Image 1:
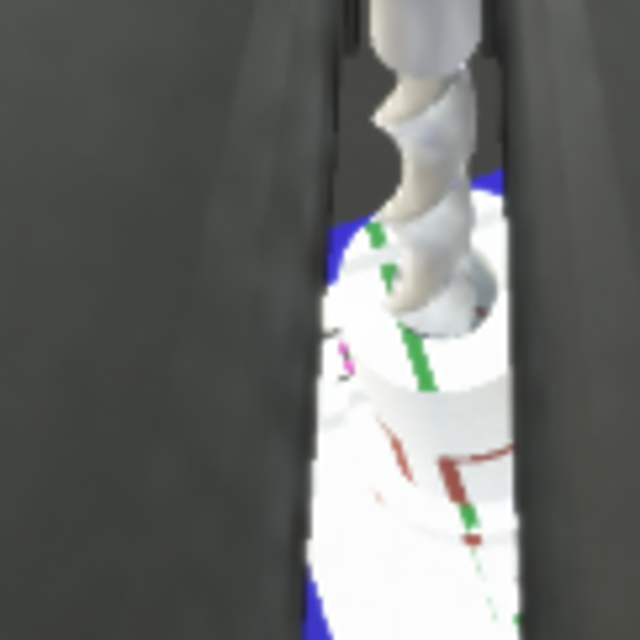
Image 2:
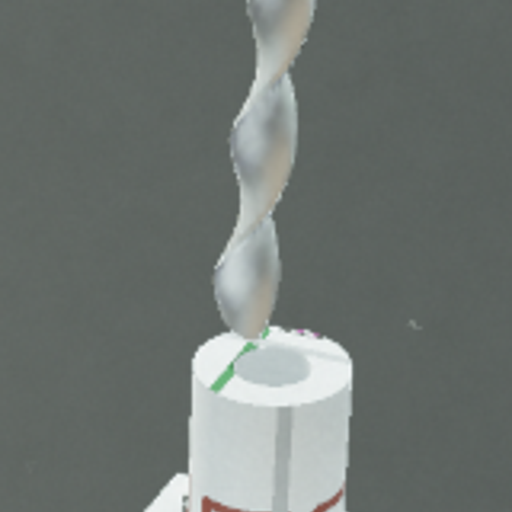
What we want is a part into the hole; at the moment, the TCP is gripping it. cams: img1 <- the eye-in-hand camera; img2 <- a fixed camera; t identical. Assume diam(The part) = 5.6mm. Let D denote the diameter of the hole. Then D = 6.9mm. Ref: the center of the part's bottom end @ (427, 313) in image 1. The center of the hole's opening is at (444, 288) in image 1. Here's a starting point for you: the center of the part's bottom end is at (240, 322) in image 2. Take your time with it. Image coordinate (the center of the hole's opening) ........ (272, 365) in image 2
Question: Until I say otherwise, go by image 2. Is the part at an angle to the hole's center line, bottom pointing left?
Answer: Yes
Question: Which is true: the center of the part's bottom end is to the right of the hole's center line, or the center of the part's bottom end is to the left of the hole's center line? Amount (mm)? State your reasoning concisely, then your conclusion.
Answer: Bottom at (240, 322), hole at (272, 365)
Gap along the axis ≈ 5.9 mm
Pushed straight in, it lands at (238, 382)
Its miss has a component of 33.8 px left
Scale that way ≈ 11.6 px/mm
Offset = 33.8 / 11.6 = 2.9 mm
Final answer: Left, 2.9 mm
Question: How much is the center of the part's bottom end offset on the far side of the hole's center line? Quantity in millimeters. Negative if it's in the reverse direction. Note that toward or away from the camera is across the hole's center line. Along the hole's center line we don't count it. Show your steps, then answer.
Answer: Image 2: bottom at (240, 322), hole at (272, 365)
Image 1: bottom at (427, 313), hole at (444, 288)
Let g be the gap along the axis, d the offset away from image 2's camera, and s the offset to the right in image 2
s ≈ -2.9 mm
In image 2 it looks 3.5 mm out along the axis: 0.87 g + 0.5 d = 3.5
In image 1 it looks -1.2 mm out along the axis: 0.42 g + 0.83 d + 0.36 s = -1.2
Solving: g = 5.8 mm, d = -3.1 mm
Final answer: -3.1
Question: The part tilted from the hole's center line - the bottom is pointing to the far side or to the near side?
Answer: Far side
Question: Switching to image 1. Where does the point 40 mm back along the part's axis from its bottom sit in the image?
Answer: (425, 35)
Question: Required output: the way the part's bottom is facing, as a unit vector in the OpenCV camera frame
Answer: [-0.04, 0.52, 0.85]
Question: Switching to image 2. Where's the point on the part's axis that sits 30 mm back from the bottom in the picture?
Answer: (278, 21)
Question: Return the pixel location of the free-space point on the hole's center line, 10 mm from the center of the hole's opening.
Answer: (277, 264)
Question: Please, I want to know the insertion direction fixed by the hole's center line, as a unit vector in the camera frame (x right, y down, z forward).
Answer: [0.02, 0.82, 0.58]
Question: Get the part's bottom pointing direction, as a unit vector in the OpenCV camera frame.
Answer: [-0.03, 0.74, 0.67]
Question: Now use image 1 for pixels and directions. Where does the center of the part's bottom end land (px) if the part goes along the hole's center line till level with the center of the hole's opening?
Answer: (438, 351)
